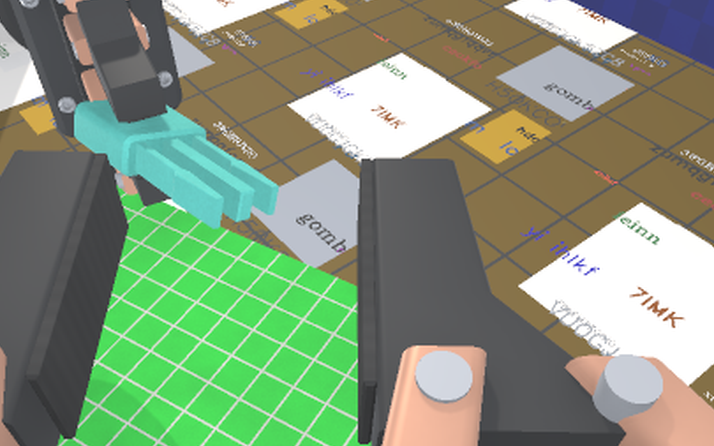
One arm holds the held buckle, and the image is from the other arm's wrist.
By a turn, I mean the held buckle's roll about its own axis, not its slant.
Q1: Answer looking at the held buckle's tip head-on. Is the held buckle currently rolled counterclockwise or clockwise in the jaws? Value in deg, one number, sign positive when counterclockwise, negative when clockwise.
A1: -21.5
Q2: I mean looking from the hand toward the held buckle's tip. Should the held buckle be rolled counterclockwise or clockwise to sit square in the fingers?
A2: Clockwise
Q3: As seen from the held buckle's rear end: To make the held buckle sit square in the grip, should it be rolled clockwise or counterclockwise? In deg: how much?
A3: Clockwise, 21.5°
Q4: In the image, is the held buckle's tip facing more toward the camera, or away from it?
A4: Toward
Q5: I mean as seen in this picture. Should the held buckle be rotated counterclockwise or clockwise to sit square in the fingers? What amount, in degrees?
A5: Counterclockwise, 21.5°
